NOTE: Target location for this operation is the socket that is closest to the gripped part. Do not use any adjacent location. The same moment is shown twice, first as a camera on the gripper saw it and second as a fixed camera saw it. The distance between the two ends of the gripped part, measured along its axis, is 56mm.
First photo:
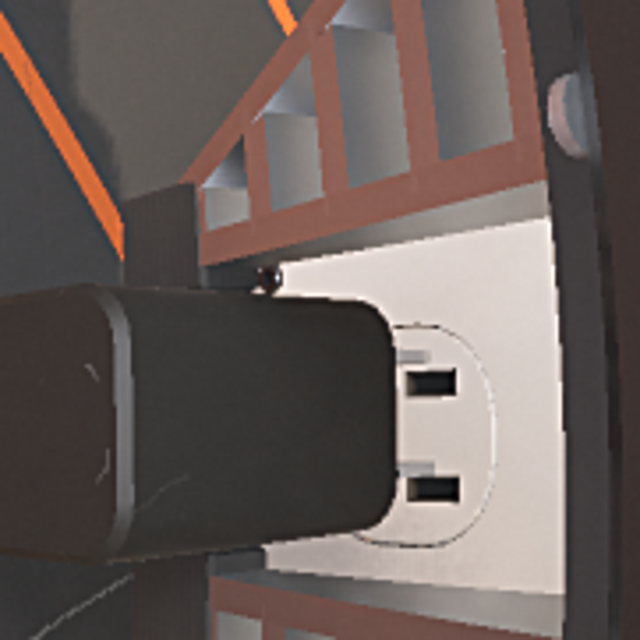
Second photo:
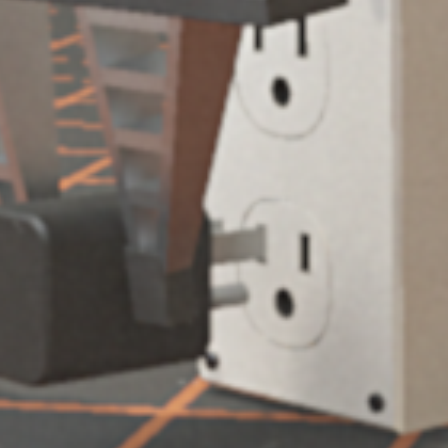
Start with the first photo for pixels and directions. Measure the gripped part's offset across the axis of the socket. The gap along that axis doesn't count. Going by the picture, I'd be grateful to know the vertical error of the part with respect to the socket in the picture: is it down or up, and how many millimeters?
Up, 2.9 mm

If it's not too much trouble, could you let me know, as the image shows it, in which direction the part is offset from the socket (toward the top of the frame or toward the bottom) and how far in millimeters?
Toward the top of the frame, 2.9 mm

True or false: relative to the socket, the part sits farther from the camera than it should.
False

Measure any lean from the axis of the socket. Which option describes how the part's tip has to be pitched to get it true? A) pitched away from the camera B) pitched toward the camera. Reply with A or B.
B
